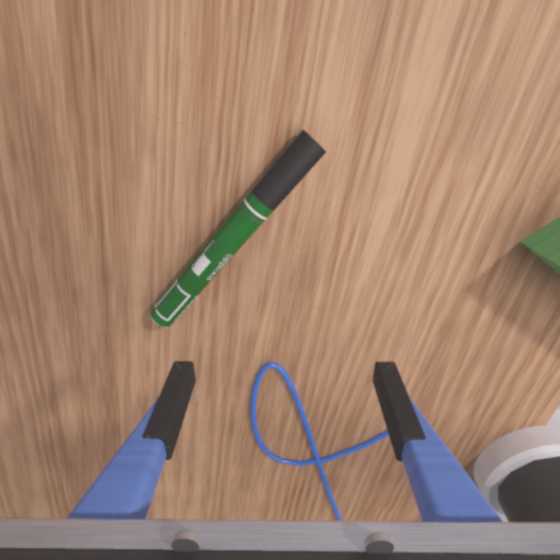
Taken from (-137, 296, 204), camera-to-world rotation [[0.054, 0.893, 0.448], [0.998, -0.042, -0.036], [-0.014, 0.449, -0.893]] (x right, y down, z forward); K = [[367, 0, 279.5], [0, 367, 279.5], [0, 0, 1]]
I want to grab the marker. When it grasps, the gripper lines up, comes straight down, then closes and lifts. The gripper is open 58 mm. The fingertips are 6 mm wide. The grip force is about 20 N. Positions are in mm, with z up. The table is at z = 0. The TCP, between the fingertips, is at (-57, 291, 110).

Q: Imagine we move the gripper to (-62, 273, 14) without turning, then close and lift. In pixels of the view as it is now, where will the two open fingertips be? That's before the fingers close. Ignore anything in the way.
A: (199, 249) and (303, 249)

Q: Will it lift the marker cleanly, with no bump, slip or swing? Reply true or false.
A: false
